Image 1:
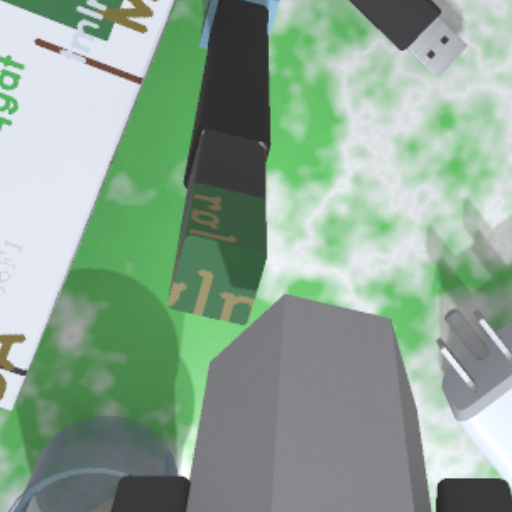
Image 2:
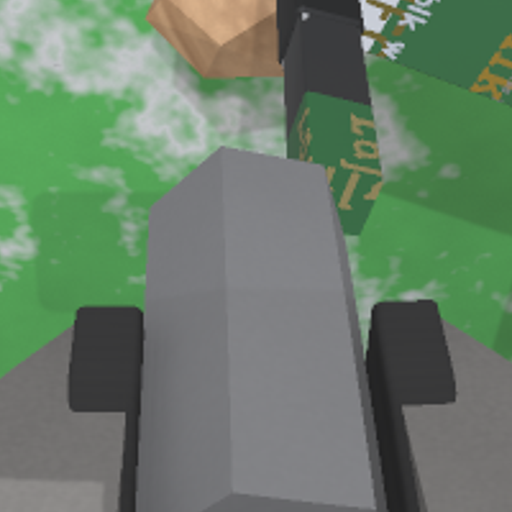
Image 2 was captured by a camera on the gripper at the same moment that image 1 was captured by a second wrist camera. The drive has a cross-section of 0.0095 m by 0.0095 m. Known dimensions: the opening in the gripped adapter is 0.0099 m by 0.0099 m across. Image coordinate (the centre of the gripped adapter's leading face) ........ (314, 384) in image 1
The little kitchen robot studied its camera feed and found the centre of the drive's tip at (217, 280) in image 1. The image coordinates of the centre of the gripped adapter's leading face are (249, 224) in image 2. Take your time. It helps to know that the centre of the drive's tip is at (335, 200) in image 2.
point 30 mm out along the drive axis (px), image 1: (203, 438)
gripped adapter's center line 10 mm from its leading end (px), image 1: (313, 443)
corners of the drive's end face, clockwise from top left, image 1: (186, 233), (268, 253), (247, 326), (166, 308)
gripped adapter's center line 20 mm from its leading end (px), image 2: (257, 353)
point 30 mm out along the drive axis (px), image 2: (349, 385)
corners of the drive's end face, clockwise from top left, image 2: (310, 162), (384, 179), (359, 237), (287, 221)
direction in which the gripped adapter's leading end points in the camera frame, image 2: [0.03, -0.53, 0.85]
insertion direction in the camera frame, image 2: [0.08, -0.55, 0.83]
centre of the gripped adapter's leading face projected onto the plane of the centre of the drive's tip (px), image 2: (250, 159)
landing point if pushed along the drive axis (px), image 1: (309, 327)

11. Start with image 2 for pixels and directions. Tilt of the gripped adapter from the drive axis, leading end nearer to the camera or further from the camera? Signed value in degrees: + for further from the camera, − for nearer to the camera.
1.1

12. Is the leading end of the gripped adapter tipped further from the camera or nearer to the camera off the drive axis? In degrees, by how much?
1.1 degrees further

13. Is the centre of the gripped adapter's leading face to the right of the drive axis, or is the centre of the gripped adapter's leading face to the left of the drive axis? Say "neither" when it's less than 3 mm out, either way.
left

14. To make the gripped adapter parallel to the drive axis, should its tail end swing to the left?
yes

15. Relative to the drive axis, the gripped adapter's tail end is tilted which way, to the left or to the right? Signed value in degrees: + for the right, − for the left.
3.0

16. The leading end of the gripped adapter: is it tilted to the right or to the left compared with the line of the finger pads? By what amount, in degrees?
0.0 degrees

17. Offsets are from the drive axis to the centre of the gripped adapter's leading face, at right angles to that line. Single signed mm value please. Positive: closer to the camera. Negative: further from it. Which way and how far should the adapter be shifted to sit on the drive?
-7

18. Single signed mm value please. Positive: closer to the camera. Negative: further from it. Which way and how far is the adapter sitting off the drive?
7

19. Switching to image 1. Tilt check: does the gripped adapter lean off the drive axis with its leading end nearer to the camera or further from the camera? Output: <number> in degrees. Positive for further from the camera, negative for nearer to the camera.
-1.3
